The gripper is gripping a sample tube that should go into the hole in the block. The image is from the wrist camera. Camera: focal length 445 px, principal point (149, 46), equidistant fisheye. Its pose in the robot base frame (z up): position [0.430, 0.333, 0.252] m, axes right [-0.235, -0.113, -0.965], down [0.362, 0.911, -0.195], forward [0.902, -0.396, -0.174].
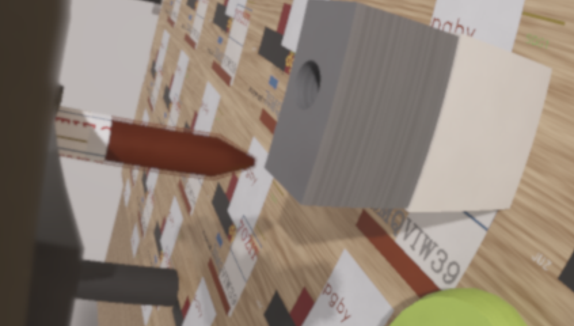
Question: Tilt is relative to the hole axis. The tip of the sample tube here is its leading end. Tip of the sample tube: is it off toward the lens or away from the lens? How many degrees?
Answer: Toward the lens, 3.1°
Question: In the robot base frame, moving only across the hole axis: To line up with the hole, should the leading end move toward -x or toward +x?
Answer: -x
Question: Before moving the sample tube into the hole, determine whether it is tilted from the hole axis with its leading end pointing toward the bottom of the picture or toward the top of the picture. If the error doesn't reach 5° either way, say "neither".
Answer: neither
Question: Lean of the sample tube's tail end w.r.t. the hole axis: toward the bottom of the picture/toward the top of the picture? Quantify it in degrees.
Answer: Up, 0.1°
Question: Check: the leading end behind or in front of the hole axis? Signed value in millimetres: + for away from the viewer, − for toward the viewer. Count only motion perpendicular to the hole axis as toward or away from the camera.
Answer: 15.2
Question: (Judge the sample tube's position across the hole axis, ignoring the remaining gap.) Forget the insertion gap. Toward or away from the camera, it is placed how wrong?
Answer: Too far away from the camera
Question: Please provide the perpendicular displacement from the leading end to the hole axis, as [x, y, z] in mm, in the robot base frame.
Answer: [-24.1, -28.2, 0.0]
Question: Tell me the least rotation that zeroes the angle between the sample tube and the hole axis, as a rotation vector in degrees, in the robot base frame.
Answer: [-1, -3, 0]
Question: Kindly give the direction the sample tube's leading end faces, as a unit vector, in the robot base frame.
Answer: [-0.05, 0.02, -1.00]
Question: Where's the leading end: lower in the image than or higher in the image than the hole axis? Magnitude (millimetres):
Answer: Lower, 33.9 mm
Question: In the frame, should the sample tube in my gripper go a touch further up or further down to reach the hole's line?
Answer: up
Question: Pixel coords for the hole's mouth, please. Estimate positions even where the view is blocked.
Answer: (306, 84)
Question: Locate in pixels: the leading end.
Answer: (255, 162)
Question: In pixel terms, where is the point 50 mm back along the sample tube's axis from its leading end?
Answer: (135, 144)
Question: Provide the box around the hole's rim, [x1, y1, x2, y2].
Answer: [294, 60, 320, 109]
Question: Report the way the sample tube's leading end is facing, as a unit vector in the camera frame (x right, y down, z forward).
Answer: [0.97, 0.19, 0.12]
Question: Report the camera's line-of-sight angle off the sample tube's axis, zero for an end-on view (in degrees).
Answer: 67.1°
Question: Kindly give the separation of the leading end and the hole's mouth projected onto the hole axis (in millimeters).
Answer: 9.5 mm
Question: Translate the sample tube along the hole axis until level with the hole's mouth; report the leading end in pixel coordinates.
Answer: (275, 164)
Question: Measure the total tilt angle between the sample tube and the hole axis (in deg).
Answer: 3.1°
